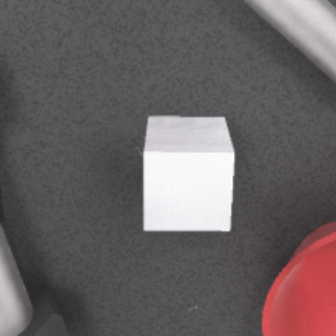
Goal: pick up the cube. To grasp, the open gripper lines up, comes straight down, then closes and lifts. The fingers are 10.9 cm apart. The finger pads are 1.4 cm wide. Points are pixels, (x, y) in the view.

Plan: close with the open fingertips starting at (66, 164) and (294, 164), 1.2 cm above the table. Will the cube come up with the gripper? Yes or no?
Yes
